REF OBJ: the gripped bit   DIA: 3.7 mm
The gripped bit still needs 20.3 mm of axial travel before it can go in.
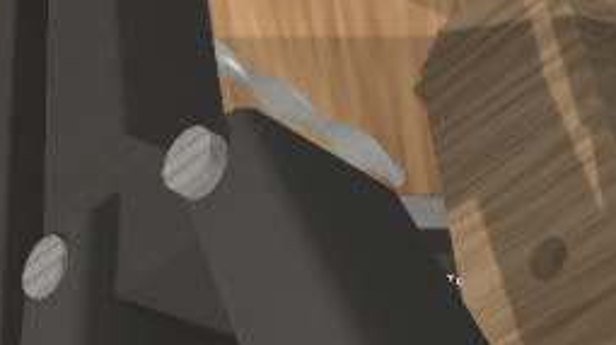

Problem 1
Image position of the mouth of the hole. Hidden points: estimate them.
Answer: (548, 258)
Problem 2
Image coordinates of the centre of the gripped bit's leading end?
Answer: (398, 175)
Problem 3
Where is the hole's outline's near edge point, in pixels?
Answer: (563, 266)
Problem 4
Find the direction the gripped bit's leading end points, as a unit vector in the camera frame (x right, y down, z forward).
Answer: [0.83, 0.53, 0.18]
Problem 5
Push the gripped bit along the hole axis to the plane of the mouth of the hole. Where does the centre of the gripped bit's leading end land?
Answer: (537, 255)
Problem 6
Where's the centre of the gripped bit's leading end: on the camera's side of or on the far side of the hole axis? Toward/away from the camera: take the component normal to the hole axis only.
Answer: far side
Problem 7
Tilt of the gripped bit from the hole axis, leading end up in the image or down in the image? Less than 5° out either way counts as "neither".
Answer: neither
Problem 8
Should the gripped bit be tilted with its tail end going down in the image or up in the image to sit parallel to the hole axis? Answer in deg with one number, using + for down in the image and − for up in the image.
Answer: 3
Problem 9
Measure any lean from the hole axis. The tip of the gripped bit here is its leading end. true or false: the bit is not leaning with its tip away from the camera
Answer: true
